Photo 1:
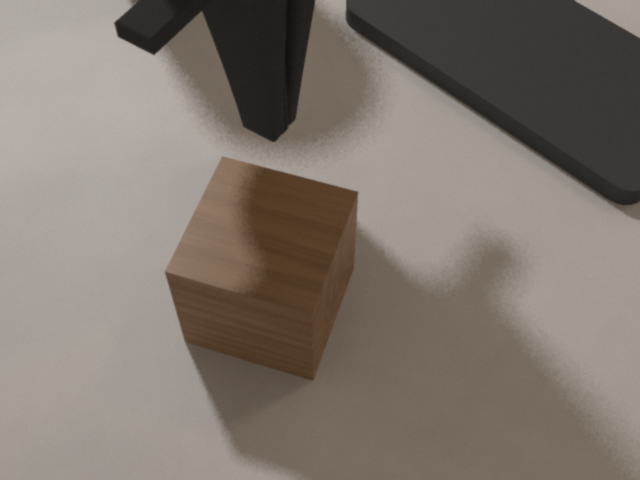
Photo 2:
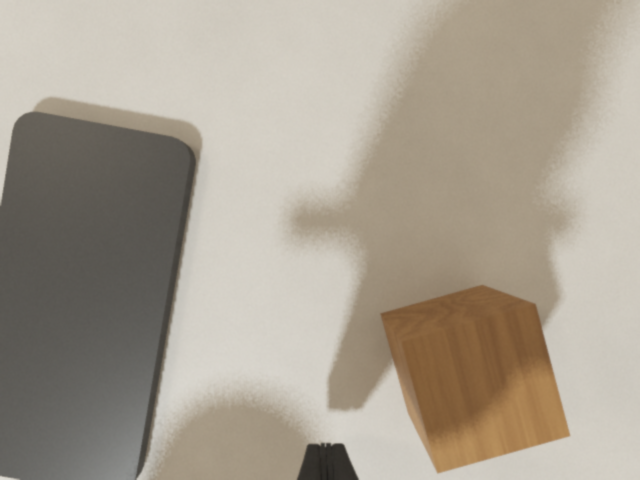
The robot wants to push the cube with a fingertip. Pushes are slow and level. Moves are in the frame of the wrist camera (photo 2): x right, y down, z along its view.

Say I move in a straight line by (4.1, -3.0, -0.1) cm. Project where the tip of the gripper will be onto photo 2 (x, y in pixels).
(433, 383)

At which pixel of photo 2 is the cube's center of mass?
(462, 366)

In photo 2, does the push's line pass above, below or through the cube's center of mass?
Through it

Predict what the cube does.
It slides along with almost no turn.
